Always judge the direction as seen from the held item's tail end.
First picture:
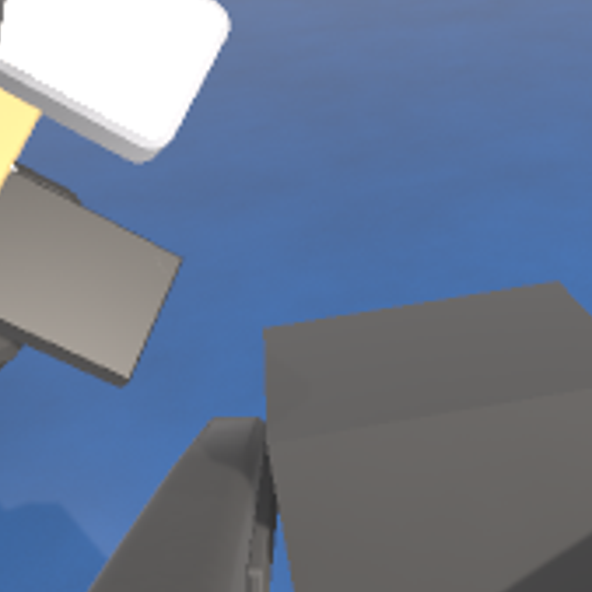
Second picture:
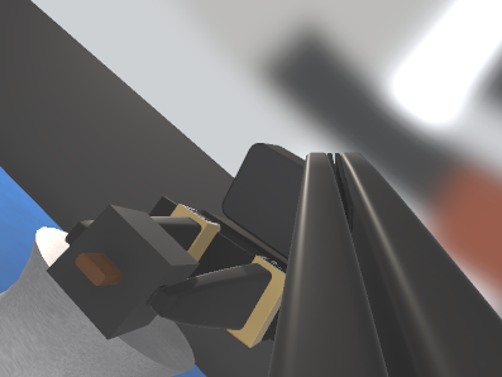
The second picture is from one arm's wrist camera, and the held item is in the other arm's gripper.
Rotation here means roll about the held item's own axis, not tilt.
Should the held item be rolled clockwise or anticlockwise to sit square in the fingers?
clockwise

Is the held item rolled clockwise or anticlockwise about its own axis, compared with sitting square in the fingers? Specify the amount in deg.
anticlockwise, 8 degrees
